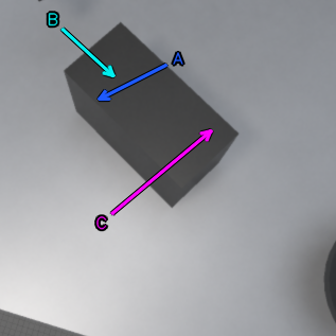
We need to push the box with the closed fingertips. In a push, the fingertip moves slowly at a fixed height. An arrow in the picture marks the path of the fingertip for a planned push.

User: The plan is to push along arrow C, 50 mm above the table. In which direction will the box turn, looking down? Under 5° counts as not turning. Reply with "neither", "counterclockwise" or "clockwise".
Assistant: counterclockwise
